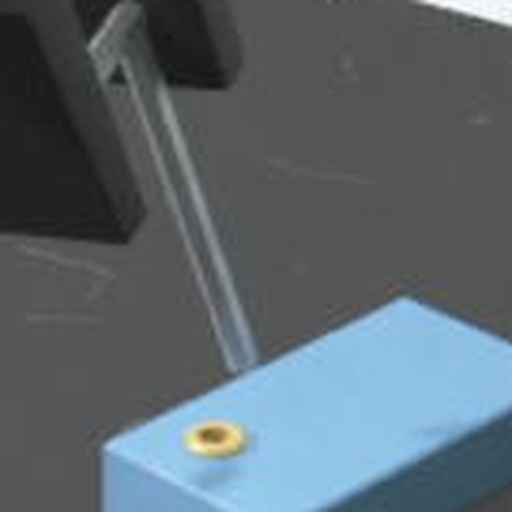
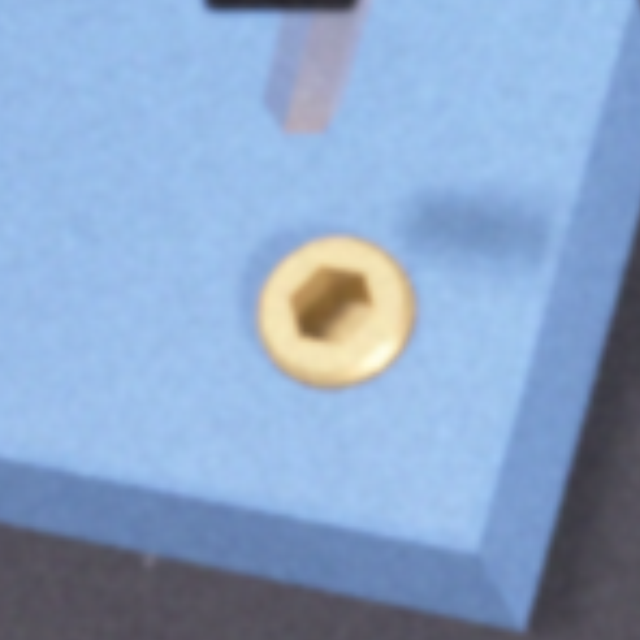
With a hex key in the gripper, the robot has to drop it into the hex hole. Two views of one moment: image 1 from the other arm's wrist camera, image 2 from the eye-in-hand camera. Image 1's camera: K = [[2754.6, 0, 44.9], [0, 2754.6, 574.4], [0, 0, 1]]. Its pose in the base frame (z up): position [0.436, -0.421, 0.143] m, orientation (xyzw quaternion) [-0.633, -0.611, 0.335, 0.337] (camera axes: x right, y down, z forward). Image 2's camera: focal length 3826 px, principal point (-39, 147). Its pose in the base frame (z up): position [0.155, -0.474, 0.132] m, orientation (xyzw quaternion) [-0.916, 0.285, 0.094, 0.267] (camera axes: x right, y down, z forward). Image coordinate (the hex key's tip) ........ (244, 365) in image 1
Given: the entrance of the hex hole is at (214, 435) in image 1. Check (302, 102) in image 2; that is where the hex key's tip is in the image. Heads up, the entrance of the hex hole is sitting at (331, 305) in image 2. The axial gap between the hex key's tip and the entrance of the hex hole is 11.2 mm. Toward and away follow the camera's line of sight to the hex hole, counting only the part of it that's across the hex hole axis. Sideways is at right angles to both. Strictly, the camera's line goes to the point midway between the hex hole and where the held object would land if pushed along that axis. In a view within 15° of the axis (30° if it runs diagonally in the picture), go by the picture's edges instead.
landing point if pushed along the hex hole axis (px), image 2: (364, 213)

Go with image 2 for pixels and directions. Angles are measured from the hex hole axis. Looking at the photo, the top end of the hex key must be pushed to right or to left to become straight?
left

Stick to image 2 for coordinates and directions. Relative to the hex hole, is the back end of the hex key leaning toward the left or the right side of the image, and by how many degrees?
Toward the right side, 13 degrees
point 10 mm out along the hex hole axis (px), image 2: (273, 209)

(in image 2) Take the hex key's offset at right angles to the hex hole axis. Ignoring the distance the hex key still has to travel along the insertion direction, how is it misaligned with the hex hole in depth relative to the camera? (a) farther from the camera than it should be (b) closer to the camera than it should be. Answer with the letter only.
a

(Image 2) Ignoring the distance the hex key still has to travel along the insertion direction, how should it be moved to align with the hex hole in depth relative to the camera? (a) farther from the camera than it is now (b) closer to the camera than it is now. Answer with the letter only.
b

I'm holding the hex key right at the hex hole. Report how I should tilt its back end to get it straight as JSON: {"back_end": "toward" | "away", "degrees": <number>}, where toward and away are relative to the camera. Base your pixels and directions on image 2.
{"back_end": "away", "degrees": 16}

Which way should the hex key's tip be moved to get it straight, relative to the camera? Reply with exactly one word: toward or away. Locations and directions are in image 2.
toward
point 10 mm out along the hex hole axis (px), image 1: (216, 359)

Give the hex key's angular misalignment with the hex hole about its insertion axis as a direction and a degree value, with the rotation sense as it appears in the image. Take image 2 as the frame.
anticlockwise 17 deg

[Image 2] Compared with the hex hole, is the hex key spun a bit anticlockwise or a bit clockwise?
anticlockwise
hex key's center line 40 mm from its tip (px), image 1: (146, 85)
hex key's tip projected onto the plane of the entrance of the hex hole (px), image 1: (241, 450)
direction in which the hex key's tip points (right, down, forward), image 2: [0.00, 0.32, 0.95]
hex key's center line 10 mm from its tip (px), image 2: (323, 19)
